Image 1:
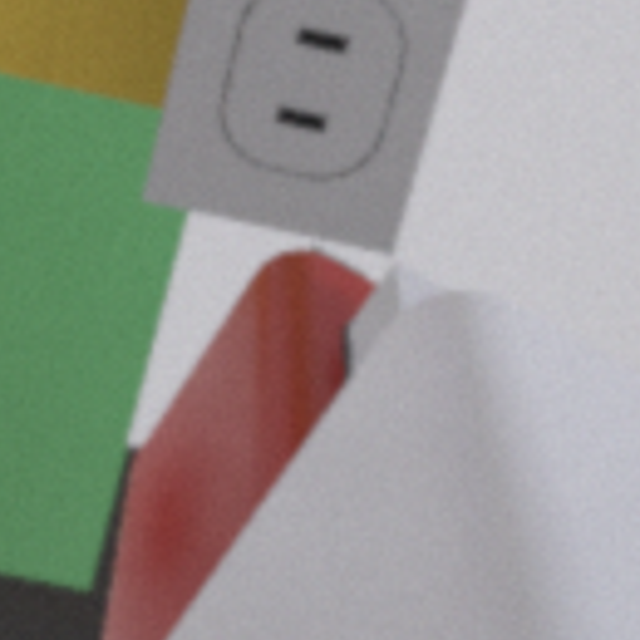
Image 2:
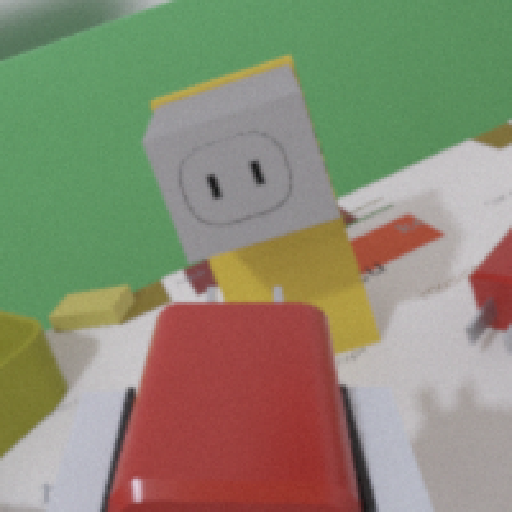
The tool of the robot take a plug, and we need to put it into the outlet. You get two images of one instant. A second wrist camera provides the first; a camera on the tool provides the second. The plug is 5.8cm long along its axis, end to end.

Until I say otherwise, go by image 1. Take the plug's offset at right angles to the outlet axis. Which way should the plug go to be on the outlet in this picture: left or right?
right
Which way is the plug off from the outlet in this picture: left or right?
left
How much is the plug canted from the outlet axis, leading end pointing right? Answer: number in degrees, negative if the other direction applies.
-1
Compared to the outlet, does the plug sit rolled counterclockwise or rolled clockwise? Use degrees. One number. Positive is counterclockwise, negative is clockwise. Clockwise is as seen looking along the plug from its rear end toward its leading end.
-18
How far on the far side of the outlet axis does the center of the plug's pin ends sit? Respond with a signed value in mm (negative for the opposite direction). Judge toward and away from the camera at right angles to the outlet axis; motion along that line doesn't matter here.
0
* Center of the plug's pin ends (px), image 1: [303, 312]
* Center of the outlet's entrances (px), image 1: [312, 80]
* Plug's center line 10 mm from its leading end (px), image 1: [305, 365]
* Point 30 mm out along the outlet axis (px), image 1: [315, 170]
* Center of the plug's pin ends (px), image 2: [245, 300]
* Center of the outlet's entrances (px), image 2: [235, 179]
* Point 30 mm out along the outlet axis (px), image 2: [237, 224]
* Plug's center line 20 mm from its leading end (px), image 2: [242, 364]
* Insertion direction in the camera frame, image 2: [0.00, -0.25, 0.97]
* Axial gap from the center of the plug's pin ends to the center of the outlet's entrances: 62 mm
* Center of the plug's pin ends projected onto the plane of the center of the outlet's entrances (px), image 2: [239, 184]
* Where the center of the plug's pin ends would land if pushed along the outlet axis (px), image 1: [299, 81]
